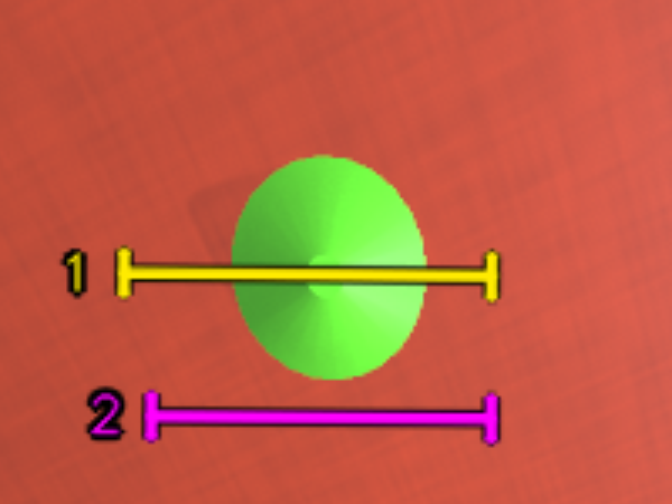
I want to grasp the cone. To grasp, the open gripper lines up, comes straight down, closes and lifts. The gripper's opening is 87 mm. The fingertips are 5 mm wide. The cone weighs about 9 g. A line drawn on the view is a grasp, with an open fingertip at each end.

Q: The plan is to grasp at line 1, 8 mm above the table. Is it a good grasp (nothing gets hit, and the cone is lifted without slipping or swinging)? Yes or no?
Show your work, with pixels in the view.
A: Open fingertips: (124, 272) and (491, 276)
Way in: clear.
The fingers overlap it by 6 mm from their tips.
They meet a corner or a slope.
That's too steep for friction to hold.
Answer: No
